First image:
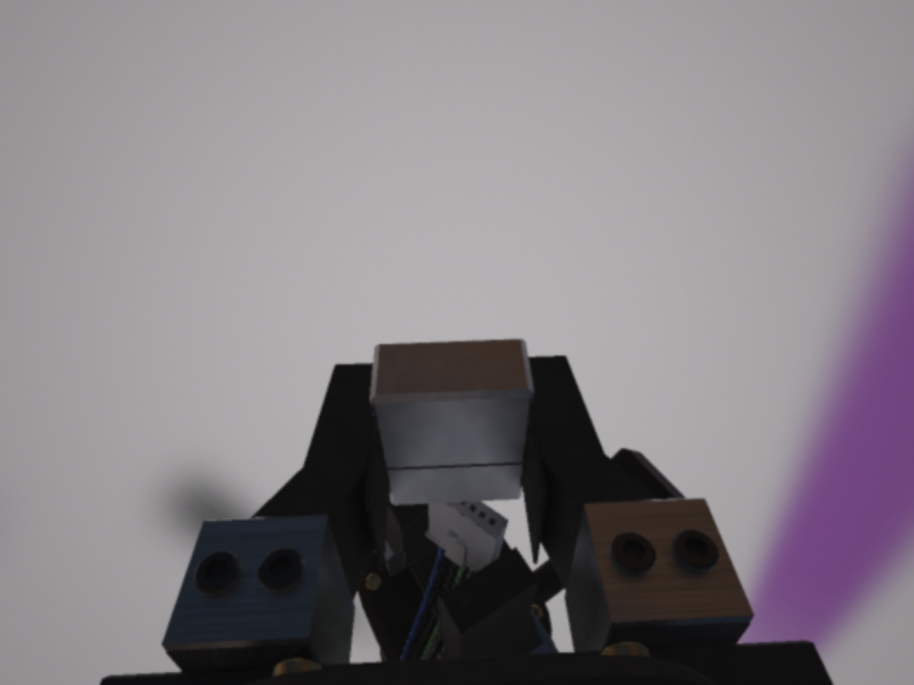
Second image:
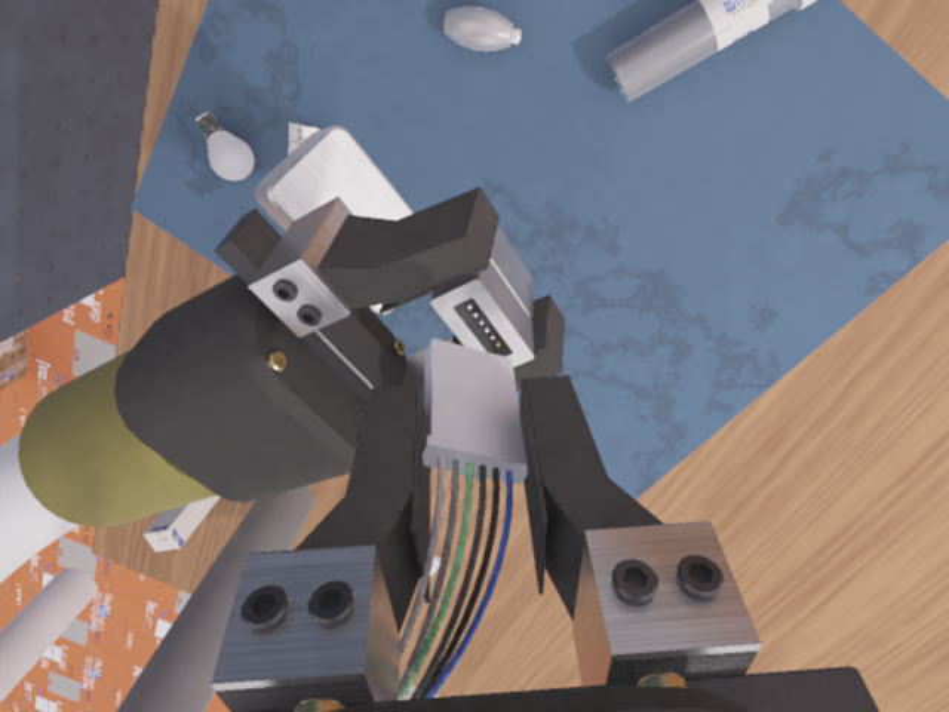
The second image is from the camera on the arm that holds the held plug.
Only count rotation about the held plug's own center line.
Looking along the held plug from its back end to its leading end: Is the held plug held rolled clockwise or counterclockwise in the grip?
Clockwise
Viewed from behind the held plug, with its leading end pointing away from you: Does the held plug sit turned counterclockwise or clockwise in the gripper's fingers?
Clockwise
